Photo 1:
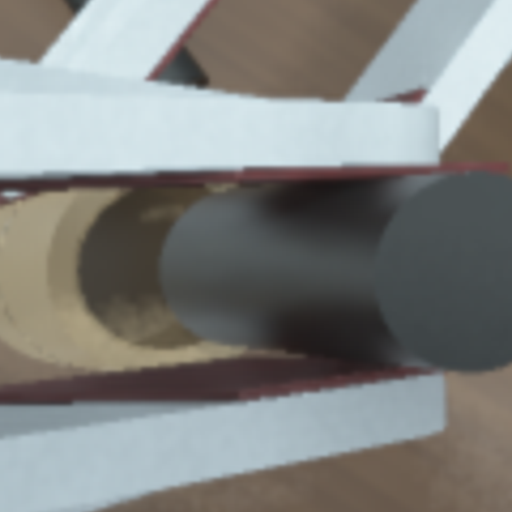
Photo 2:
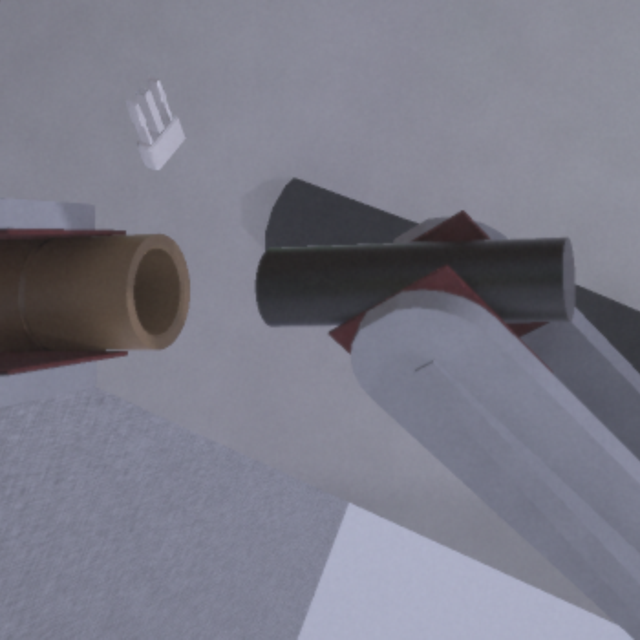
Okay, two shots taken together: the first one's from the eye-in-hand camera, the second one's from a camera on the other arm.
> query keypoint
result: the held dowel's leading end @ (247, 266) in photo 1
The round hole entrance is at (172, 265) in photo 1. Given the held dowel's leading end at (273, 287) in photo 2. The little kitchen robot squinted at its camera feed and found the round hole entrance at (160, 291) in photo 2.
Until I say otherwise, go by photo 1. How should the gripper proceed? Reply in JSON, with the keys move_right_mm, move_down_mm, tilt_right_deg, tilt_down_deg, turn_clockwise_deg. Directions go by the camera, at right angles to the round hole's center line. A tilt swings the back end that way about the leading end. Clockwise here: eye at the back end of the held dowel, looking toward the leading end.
{"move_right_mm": -0.2, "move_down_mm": 0.0, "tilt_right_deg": 0, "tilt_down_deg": 0, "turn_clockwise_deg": 0}
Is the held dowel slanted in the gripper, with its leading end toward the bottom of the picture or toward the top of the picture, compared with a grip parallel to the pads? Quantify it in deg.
Up, 0.1°
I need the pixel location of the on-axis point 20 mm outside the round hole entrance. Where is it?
(266, 267)
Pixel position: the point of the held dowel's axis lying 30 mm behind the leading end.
(426, 270)
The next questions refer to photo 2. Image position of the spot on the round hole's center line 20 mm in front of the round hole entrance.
(307, 287)
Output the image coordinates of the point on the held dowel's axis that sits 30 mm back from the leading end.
(510, 280)
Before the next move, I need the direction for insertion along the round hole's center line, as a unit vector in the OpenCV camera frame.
[-0.98, 0.04, 0.21]
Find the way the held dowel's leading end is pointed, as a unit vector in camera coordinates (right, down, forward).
[-0.98, 0.04, 0.21]
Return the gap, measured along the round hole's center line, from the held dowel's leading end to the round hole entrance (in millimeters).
15.5 mm
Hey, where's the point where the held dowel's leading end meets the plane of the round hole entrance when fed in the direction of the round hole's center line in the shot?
(159, 290)
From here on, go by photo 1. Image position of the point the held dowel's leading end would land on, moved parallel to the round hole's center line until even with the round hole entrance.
(176, 265)
